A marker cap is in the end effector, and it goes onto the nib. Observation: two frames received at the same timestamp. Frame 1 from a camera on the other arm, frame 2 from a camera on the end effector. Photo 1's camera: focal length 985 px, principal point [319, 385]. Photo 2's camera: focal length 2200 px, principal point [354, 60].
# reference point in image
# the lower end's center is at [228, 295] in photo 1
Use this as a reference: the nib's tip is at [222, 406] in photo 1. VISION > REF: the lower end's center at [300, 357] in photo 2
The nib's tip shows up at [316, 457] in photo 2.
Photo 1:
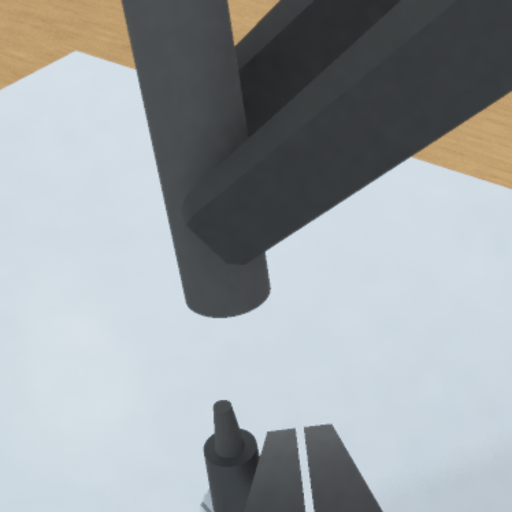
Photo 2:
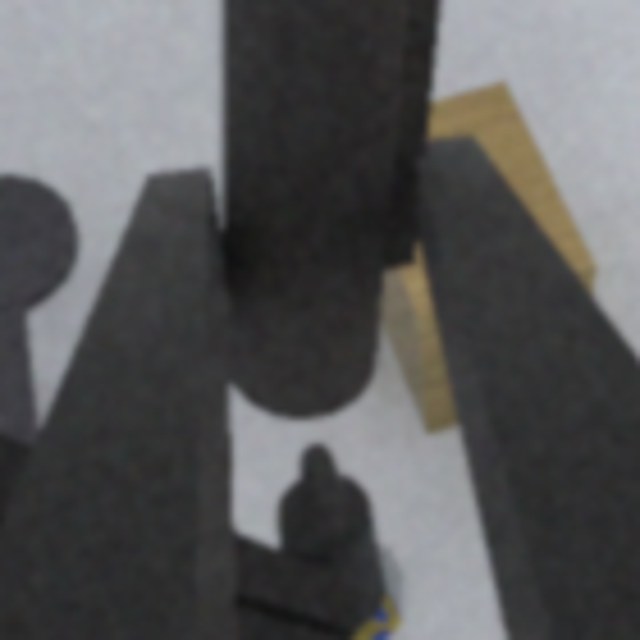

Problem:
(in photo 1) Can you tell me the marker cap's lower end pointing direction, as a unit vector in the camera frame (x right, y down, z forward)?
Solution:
[0.10, 0.79, 0.61]
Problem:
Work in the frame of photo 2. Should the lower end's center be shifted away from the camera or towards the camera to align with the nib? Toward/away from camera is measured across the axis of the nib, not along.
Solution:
away
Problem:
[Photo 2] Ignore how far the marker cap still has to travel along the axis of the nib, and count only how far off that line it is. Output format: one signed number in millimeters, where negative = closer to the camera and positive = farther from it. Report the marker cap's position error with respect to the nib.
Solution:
-4
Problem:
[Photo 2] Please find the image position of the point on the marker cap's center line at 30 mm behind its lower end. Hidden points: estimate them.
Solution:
[310, 104]
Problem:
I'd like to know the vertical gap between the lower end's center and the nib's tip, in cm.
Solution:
2.1 cm
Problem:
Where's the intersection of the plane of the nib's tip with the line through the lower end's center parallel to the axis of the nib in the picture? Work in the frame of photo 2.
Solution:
[320, 495]
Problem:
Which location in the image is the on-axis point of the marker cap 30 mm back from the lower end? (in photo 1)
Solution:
[190, 88]
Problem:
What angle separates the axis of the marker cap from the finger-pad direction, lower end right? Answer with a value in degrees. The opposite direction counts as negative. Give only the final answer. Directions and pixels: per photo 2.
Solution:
-6.0
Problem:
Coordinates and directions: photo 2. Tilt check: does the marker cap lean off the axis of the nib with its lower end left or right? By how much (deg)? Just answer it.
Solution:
left, 6.0°
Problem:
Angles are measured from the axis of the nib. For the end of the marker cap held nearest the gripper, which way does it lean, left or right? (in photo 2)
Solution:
right
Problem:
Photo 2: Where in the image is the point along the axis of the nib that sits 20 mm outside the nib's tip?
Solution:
[297, 323]
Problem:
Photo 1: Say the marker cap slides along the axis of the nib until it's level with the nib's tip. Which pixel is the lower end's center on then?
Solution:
[246, 400]
